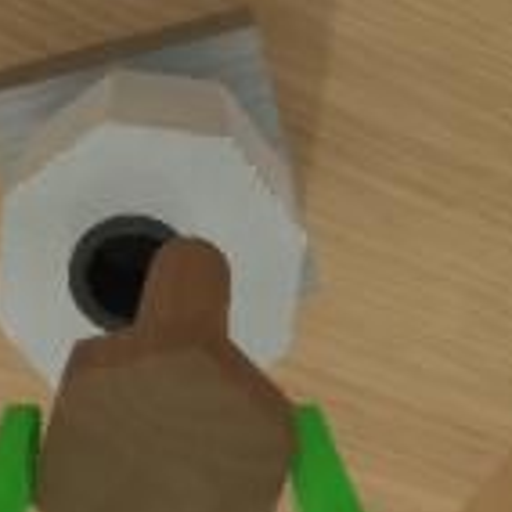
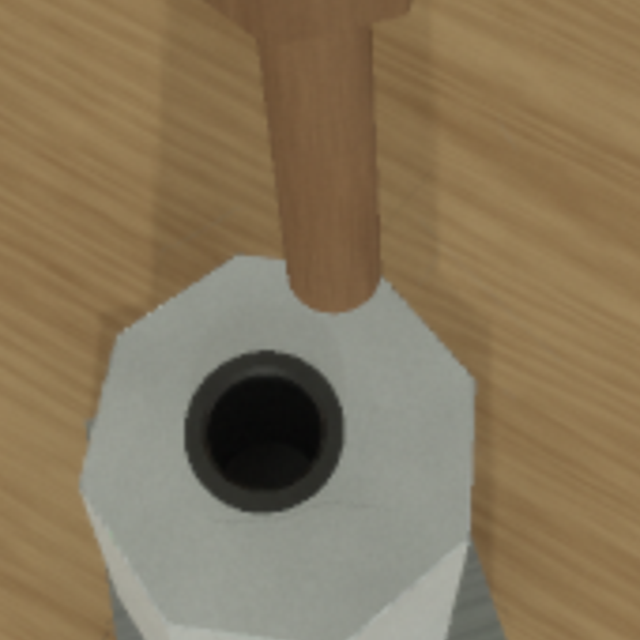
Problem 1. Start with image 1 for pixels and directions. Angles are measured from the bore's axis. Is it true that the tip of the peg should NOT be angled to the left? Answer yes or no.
no
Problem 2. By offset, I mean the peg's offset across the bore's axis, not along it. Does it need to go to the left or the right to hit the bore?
left
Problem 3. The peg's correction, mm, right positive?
-9.9 mm
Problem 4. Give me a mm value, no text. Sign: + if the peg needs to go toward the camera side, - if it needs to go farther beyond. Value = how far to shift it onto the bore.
-10.8
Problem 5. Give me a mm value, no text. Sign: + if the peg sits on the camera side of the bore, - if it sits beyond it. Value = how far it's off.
10.8
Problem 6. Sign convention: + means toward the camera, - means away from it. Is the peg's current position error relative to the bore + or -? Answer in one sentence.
The error is +.
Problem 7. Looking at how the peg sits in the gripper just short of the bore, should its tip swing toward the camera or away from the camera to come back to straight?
Its tip should swing 4° toward the camera.
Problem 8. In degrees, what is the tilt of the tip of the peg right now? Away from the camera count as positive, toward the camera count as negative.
+4°
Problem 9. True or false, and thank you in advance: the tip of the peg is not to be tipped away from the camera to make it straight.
True
